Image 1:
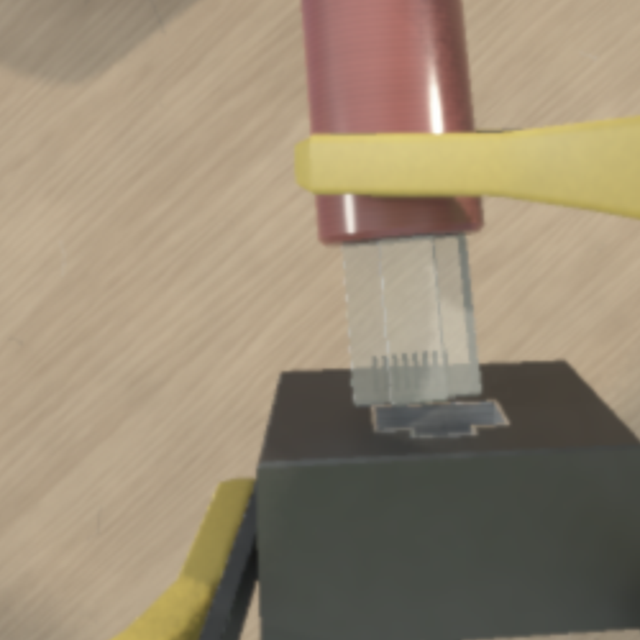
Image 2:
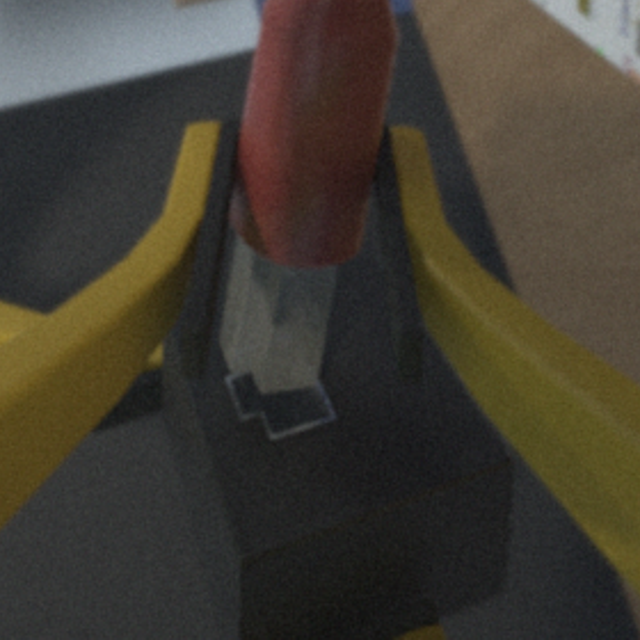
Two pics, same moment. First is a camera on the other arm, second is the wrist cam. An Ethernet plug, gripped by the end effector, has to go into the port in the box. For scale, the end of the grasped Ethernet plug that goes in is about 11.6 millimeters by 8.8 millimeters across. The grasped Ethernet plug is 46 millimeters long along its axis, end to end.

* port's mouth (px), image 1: (438, 415)
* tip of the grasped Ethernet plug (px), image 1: (415, 398)
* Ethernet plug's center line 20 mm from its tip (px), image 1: (397, 187)
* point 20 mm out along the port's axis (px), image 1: (435, 207)
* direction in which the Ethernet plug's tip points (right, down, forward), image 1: [0.09, 0.98, -0.15]
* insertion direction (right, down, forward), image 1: [0.01, 1.00, 0.03]
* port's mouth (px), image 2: (283, 383)
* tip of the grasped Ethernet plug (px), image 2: (270, 354)
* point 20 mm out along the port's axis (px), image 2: (286, 223)
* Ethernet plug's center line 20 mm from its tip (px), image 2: (300, 186)
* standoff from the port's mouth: 0.21 cm
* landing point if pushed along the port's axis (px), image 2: (269, 370)
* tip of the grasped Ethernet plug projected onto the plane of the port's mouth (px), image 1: (416, 419)
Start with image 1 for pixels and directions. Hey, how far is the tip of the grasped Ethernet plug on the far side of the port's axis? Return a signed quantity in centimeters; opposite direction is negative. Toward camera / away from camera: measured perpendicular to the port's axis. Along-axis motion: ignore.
-0.11
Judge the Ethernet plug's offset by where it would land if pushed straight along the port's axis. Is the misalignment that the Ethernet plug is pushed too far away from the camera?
No
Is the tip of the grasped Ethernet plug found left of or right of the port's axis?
left
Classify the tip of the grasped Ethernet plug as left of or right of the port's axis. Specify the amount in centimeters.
0.21 cm left
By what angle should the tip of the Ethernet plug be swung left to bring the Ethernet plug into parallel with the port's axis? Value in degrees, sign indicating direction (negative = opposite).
4
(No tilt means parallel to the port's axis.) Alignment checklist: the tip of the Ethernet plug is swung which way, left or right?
right
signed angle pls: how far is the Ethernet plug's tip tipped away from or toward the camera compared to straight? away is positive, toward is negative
-11°
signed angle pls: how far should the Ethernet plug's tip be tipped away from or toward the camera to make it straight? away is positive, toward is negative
+11°
